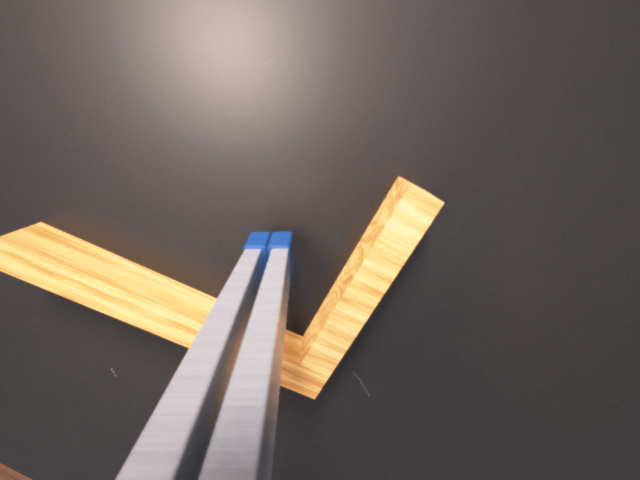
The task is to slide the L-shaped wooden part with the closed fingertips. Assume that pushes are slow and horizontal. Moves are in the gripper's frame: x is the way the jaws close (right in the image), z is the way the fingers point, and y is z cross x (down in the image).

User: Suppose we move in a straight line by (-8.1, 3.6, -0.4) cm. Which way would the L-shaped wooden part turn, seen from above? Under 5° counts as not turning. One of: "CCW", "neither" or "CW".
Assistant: CCW
